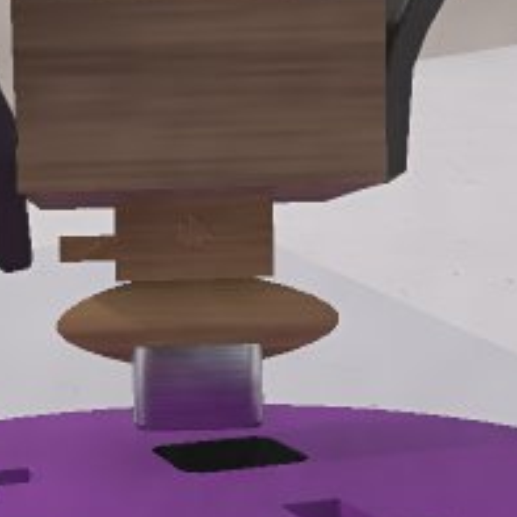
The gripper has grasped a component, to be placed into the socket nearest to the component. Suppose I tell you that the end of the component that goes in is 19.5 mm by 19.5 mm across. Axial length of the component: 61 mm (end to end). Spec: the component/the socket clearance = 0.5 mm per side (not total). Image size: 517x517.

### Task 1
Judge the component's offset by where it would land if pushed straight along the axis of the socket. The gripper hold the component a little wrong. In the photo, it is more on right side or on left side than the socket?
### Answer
Left side
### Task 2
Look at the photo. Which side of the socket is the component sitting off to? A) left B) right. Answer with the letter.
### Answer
A
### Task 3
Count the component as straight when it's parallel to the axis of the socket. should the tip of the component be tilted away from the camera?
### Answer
yes
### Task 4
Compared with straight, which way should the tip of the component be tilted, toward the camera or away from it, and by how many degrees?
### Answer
Away from the camera, 4.3°
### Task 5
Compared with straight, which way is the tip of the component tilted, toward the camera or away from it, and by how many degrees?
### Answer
Toward the camera, 4.3°
